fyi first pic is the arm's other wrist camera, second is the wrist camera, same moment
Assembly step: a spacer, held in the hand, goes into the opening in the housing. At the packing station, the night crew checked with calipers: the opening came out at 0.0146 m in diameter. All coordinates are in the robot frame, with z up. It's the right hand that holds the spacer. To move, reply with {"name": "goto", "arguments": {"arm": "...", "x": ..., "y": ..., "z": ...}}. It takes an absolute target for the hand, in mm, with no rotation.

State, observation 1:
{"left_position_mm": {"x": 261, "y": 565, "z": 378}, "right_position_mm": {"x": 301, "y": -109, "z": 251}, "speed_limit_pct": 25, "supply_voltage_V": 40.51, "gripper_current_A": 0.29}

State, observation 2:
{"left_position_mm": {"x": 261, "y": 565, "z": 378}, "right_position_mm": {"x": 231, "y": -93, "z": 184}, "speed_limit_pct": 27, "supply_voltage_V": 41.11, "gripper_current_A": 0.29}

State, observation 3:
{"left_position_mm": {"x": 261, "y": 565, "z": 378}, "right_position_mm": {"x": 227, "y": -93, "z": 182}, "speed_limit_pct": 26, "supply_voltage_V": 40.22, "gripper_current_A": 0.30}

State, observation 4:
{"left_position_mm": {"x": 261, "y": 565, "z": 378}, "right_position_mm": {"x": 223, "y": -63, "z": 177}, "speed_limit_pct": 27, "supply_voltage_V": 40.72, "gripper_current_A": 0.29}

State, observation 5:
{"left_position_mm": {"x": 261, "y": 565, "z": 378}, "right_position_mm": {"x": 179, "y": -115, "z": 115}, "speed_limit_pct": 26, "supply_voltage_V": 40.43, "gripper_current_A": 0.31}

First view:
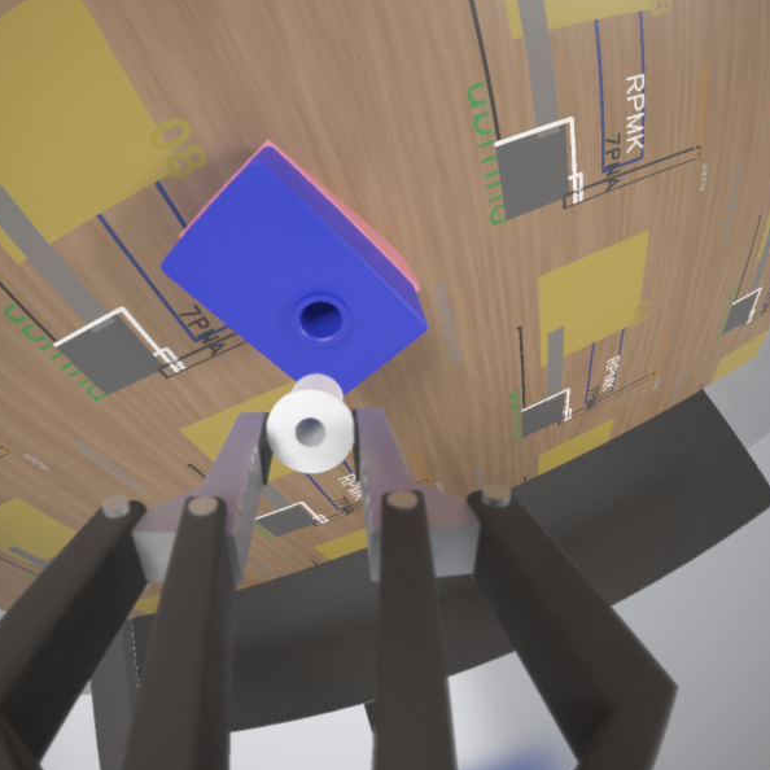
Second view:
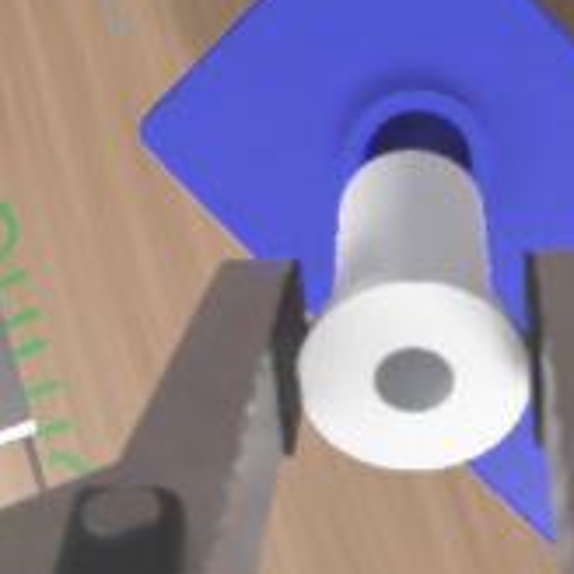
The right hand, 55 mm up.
{"name": "goto", "arguments": {"arm": "right", "x": 179, "y": -115, "z": 170}}
